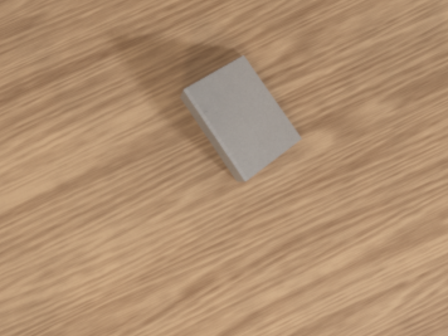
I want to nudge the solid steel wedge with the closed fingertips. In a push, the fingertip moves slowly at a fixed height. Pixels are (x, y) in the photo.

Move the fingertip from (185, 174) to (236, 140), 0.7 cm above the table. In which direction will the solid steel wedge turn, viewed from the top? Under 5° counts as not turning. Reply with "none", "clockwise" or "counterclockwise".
counterclockwise
